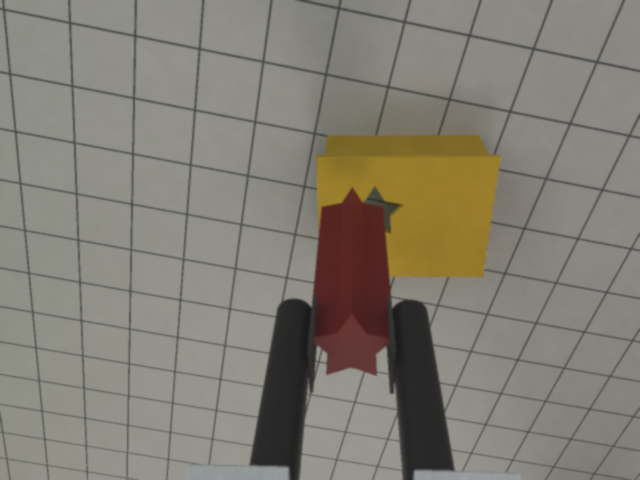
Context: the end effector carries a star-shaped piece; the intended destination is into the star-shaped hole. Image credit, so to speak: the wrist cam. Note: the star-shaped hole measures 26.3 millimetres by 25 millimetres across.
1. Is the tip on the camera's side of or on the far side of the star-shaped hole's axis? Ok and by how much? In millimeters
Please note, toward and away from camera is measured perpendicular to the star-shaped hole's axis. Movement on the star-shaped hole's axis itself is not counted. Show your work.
Tip at (352, 215), star-shaped hole at (374, 213)
Gap along the axis ≈ 25.1 mm
Pushed straight in, it lands at (352, 187)
Its miss has a component of 26.0 px towards the camera
Scale that way ≈ 1.98 px/mm
Offset = 26.0 / 1.98 = 13.1 mm
So: camera's side, 13.1 mm

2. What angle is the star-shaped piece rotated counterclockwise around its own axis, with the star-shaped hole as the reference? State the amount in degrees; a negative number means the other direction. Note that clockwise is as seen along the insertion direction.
0

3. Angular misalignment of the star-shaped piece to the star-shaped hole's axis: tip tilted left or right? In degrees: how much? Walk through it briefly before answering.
Tip at (352, 215)
50 mm back along its center line: (351, 288)
If it were straight, that would be at (351, 288)
The difference has a component of 0.0 px left
At about 3.0 px/mm, that's 0.0 / 3.0 = 0.0 mm
Its tail end leans asin(0.0 / 50) = 0° that way
So: 0°
